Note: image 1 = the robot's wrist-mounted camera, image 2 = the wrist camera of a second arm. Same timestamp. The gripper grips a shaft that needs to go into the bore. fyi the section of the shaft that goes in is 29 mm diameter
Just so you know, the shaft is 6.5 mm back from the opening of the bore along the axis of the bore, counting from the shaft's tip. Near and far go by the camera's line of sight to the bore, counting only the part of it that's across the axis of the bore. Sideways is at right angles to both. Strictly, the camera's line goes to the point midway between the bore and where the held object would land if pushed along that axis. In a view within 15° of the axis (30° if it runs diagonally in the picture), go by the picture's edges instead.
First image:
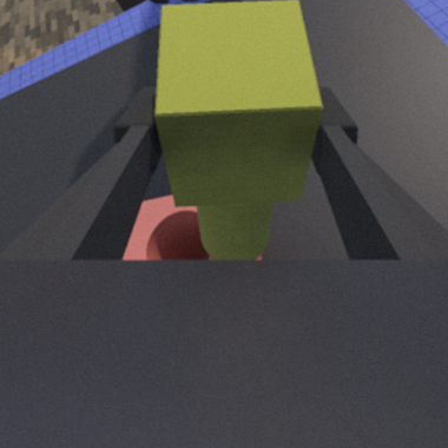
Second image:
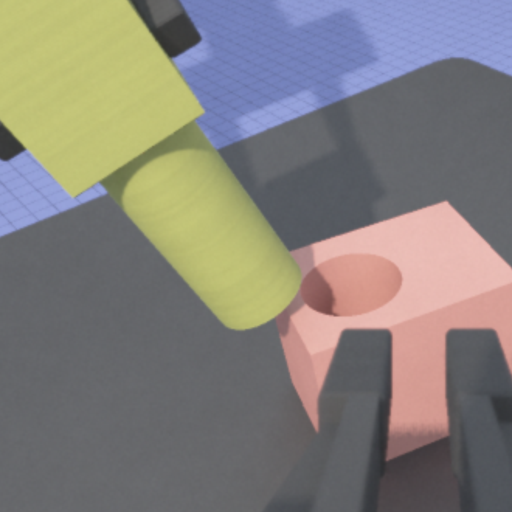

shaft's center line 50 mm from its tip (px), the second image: (160, 167)
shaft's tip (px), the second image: (259, 292)

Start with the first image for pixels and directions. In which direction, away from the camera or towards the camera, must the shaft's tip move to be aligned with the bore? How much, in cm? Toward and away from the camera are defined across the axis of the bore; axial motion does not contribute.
away, 2.0 cm

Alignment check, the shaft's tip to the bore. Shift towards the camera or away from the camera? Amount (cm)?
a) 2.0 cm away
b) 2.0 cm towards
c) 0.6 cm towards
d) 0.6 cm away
a

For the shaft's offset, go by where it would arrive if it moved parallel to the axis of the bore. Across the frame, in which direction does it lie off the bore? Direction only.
right
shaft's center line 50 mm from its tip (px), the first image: (234, 171)
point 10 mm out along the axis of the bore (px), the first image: (169, 236)
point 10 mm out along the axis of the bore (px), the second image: (346, 257)

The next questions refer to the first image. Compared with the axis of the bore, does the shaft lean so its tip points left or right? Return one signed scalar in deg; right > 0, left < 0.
-13

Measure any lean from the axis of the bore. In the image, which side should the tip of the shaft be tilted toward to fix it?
Right

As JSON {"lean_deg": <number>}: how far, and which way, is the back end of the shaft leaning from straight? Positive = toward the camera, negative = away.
{"lean_deg": 13}

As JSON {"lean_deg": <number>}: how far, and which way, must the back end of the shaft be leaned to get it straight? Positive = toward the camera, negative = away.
{"lean_deg": -13}
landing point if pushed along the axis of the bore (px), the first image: (239, 237)
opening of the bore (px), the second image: (351, 283)
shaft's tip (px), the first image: (235, 231)
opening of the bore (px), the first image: (179, 244)
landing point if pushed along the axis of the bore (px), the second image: (264, 309)

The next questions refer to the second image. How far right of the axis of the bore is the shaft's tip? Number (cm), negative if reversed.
-2.8
